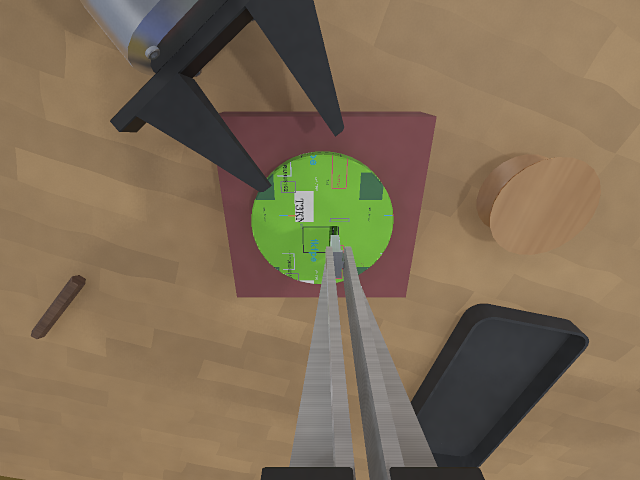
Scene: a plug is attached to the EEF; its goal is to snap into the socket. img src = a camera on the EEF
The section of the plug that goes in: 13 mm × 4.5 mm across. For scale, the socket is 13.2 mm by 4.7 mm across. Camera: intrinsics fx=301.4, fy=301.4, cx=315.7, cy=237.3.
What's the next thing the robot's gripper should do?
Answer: It's lined up and straight, so push it straight in.
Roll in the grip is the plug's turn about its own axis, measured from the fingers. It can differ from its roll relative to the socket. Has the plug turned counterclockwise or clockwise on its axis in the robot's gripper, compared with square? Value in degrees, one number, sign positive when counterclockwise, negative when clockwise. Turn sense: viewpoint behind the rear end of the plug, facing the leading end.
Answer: 0
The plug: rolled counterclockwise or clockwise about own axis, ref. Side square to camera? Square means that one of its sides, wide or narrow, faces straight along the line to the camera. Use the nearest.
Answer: Clockwise
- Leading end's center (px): (334, 245)
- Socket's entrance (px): (333, 236)
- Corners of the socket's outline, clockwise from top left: (329, 225), (337, 225), (337, 246), (328, 246)
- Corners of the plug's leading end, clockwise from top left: (330, 234), (339, 234), (338, 256), (329, 256)
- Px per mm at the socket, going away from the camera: 1.6
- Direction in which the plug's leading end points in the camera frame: [0.00, -0.46, 0.89]
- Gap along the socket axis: 10.4 mm
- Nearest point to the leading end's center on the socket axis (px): (334, 245)
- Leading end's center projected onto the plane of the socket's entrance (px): (333, 236)
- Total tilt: 0°
